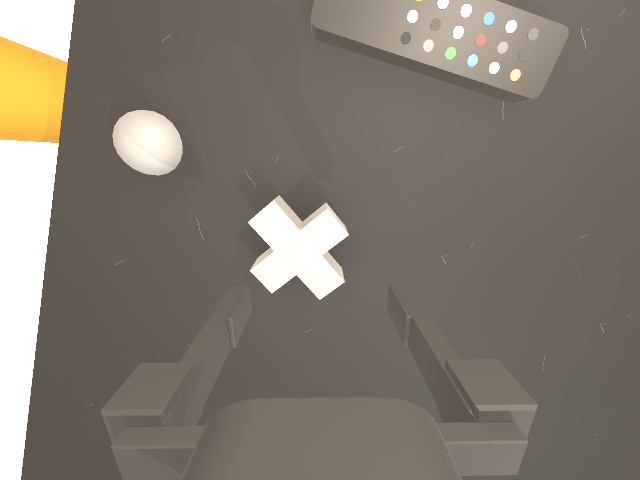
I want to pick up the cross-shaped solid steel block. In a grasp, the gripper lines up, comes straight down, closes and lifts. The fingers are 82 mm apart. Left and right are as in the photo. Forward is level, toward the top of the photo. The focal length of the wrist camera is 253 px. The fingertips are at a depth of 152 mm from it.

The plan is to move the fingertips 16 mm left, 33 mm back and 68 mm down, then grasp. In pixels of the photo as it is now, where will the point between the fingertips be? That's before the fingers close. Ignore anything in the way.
(300, 290)

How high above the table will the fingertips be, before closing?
14 mm

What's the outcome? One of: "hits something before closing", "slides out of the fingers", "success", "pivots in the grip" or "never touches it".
slides out of the fingers

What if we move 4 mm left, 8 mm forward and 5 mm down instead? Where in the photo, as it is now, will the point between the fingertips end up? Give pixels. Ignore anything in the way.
(311, 281)

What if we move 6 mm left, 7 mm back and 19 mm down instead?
(310, 292)
